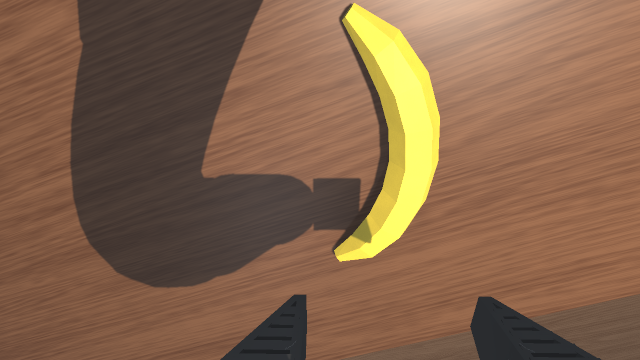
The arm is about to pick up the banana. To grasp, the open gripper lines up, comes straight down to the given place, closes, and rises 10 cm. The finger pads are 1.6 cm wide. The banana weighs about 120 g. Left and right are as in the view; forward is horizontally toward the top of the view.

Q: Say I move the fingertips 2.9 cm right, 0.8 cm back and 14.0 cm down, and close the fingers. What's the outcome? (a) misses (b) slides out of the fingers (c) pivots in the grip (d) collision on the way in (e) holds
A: e

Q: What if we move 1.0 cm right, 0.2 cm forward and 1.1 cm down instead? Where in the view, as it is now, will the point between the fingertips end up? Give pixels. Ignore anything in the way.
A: [411, 286]

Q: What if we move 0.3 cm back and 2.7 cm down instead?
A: [380, 268]

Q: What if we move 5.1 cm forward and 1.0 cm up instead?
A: [411, 214]

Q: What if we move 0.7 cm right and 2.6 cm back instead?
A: [400, 354]

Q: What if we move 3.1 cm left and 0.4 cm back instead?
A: [309, 316]

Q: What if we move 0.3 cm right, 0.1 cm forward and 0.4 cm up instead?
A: [400, 318]

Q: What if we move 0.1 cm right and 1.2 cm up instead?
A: [398, 338]
